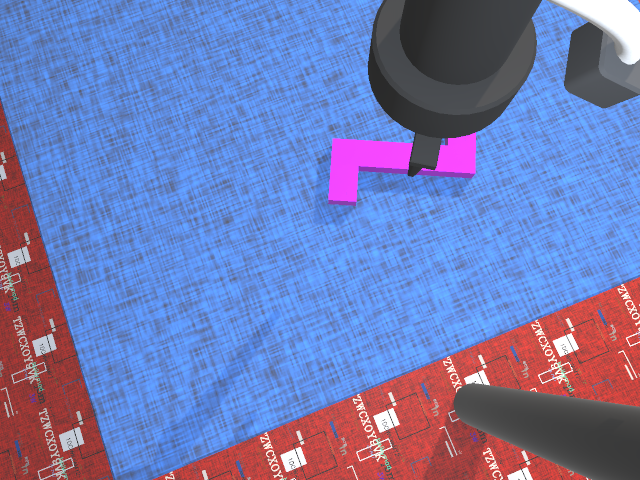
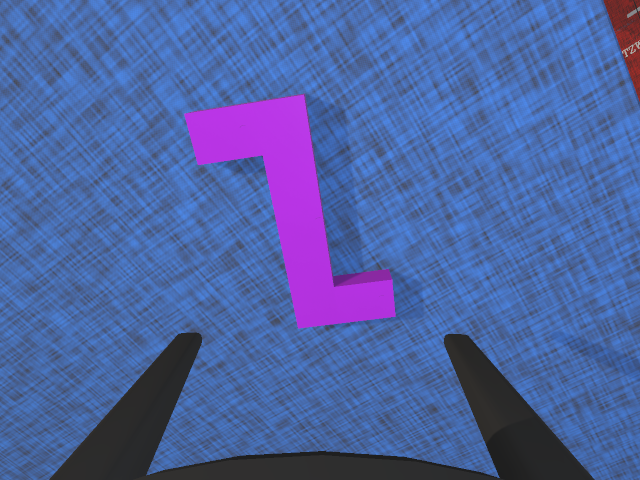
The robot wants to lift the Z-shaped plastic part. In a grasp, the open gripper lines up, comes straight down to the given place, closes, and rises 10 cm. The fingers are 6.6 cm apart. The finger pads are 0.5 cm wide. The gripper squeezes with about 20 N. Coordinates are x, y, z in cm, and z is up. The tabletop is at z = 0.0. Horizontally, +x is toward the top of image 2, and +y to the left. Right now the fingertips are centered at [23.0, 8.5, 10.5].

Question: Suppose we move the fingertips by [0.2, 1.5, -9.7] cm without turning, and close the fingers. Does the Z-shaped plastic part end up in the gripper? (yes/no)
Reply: yes

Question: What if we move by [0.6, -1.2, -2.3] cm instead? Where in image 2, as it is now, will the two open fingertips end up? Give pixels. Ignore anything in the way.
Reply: [258, 280] and [465, 281]

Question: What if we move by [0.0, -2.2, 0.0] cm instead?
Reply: [283, 338] and [526, 340]

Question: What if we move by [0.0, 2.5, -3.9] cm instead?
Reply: [164, 272] and [344, 272]

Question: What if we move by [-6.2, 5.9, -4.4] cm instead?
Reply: [112, 393] and [263, 394]
